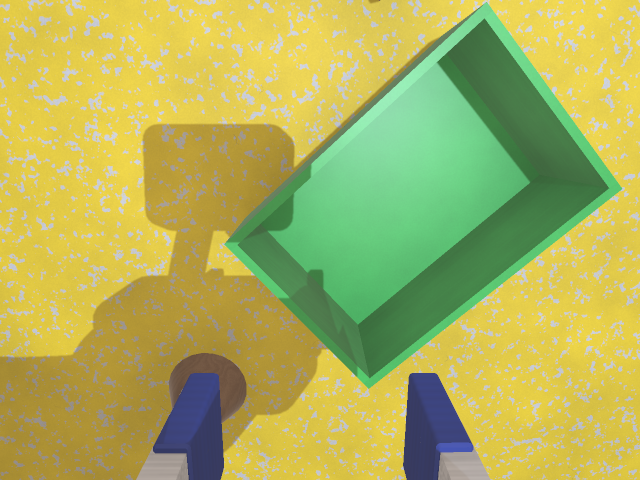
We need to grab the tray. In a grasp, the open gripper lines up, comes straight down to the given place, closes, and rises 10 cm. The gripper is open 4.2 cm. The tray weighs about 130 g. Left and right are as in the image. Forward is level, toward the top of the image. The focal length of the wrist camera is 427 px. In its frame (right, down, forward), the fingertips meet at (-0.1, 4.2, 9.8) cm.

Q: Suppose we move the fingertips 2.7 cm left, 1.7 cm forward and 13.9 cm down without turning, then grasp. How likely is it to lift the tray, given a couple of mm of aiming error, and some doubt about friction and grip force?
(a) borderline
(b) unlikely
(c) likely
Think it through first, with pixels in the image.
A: Open fingertips: (224, 222) and (303, 222)
Their height above the table: 1.3 cm
Way in: clear.
The fingers overlap it by 4.7 cm from their tips.
Width at the pads: 1.8 cm
Once gripped, the pads press on it about 20° from head-on.
Weight: about 130 g
Center of mass: (403, 202), 7.6 cm horizontally from the middle of where it's gripped
The pads can hold that.
Answer: c

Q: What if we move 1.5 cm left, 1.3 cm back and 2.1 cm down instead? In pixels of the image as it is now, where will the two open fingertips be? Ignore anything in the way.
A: (189, 412) and (337, 412)

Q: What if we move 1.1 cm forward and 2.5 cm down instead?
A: (238, 329) and (388, 329)

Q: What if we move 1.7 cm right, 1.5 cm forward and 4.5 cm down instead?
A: (300, 287) and (430, 287)

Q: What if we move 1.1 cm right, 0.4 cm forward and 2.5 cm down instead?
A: (277, 350) and (425, 350)

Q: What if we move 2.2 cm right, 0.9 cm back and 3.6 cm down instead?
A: (318, 369) and (450, 368)

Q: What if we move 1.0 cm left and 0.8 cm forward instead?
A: (176, 390) and (363, 390)

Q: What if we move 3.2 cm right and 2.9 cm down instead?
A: (351, 355) and (493, 355)
